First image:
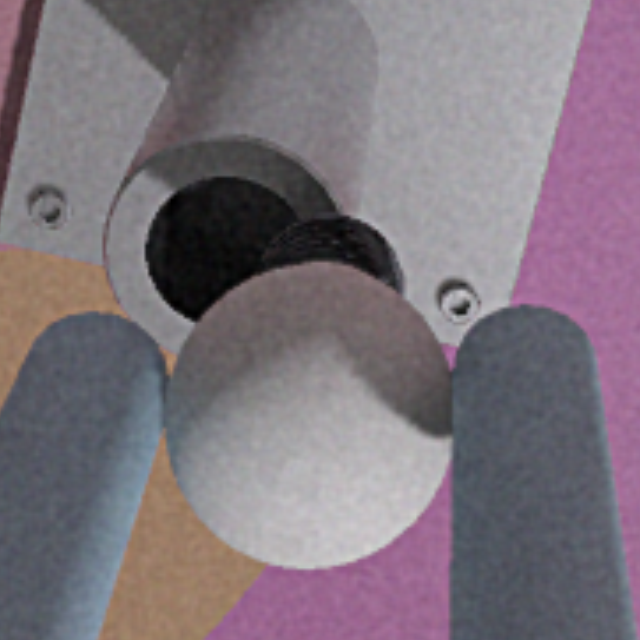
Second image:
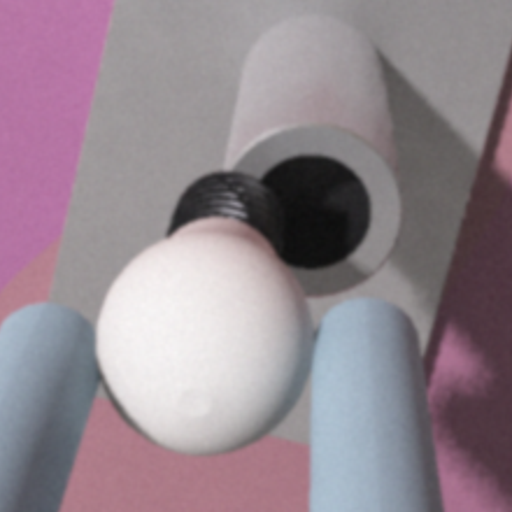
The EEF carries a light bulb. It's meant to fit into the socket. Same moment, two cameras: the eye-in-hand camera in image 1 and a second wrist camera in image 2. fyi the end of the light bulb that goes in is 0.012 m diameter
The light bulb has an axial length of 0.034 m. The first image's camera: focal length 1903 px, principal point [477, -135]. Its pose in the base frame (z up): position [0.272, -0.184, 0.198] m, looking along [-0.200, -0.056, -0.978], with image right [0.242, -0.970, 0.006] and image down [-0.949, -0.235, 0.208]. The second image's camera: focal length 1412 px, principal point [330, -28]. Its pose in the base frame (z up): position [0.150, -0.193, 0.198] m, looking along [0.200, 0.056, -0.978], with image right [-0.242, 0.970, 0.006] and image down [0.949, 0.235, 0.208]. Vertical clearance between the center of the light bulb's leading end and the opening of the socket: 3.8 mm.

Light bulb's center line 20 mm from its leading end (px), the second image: [210, 315]
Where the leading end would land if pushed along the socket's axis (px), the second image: [231, 206]
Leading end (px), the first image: [330, 282]

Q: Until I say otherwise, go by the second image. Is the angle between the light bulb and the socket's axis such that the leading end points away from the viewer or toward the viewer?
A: Toward

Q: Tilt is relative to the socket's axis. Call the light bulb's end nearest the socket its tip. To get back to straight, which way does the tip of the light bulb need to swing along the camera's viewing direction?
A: Away from the camera
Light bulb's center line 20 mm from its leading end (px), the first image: [315, 385]
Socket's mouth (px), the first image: [227, 253]
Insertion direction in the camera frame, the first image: [-0.01, -0.21, 0.98]
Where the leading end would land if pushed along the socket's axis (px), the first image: [333, 262]
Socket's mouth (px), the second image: [310, 212]

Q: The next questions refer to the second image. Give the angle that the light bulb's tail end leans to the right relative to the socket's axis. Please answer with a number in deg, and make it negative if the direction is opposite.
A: -1
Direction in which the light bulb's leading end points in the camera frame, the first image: [-0.03, -0.14, 0.99]
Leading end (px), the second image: [228, 219]
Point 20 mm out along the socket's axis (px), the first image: [192, 368]
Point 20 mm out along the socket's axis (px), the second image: [308, 290]
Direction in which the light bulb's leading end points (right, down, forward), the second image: [0.01, -0.27, 0.96]

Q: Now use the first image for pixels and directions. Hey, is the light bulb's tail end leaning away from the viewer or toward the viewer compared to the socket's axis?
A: Toward
